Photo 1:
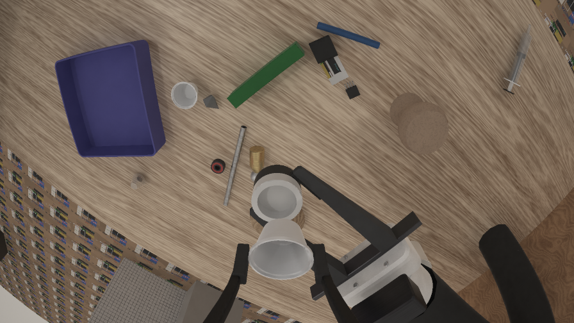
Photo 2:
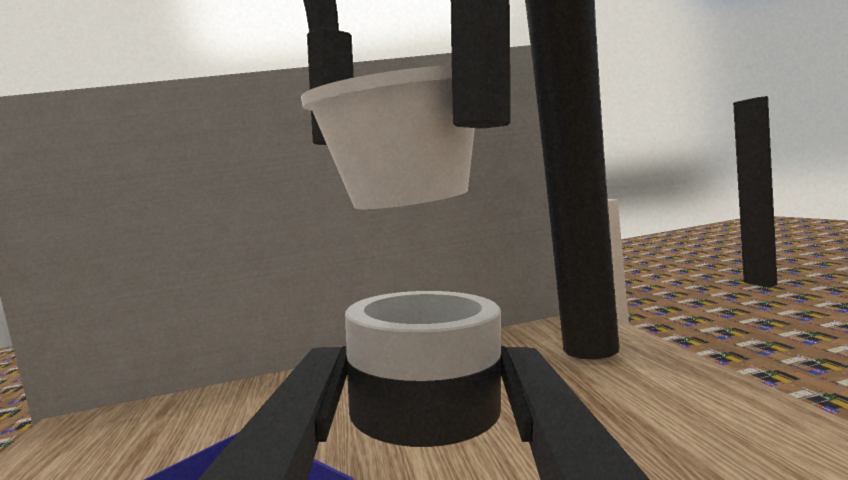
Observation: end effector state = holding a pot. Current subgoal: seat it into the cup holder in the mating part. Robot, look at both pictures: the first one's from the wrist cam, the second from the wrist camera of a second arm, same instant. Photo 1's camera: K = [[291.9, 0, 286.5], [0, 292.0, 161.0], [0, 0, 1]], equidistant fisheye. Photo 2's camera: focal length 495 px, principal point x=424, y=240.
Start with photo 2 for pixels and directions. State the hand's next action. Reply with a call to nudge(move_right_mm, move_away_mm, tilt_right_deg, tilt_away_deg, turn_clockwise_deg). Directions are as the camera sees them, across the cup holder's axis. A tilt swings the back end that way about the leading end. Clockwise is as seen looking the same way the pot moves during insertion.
nudge(2.1, 6.7, 7, 4, 0)
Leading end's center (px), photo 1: x=282, y=232
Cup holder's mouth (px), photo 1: x=277, y=202
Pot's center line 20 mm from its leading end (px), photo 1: x=281, y=257
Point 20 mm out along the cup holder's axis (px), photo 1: x=276, y=219
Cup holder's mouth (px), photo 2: x=422, y=307
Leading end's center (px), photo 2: x=411, y=198
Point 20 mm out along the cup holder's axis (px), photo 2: x=421, y=219
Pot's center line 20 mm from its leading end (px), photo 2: x=396, y=100
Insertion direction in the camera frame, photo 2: [0.02, 0.99, 0.12]
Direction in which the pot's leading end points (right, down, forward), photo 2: [0.14, 0.97, 0.18]
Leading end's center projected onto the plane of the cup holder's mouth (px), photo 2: x=413, y=315
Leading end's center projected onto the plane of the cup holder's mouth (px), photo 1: x=281, y=210

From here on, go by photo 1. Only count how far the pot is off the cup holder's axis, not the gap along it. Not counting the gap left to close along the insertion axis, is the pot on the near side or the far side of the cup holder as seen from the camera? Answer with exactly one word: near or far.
far
